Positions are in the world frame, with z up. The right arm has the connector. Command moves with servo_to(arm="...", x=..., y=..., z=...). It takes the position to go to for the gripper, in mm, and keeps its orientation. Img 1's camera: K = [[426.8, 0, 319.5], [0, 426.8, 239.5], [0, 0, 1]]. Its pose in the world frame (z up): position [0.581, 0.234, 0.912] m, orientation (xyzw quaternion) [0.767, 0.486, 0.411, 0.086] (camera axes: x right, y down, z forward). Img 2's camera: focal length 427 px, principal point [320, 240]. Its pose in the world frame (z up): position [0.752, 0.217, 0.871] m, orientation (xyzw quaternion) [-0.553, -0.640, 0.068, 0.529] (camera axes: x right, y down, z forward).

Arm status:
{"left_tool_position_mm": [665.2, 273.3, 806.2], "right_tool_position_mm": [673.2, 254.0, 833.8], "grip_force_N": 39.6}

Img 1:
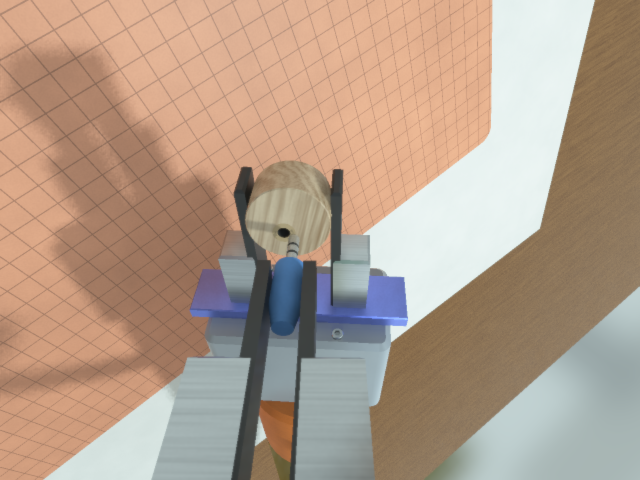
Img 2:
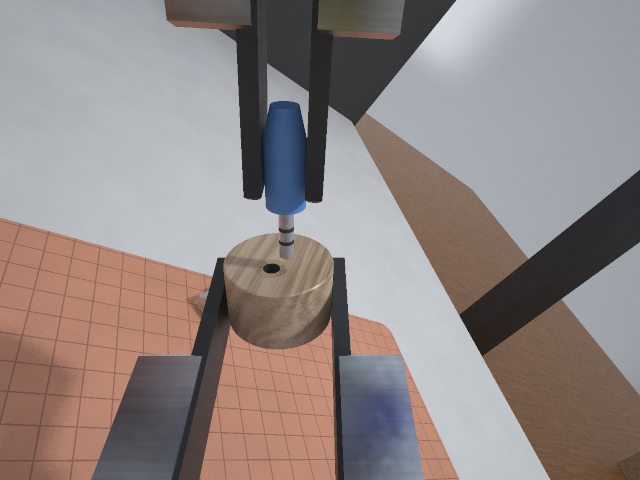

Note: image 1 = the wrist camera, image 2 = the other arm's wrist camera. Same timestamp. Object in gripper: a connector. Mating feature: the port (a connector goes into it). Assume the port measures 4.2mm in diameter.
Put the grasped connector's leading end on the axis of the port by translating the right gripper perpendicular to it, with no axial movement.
servo_to(arm="right", x=673.1, y=251.0, z=831.7)
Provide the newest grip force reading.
39.6 N
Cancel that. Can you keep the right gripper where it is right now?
servo_to(arm="right", x=673.2, y=254.0, z=833.8)
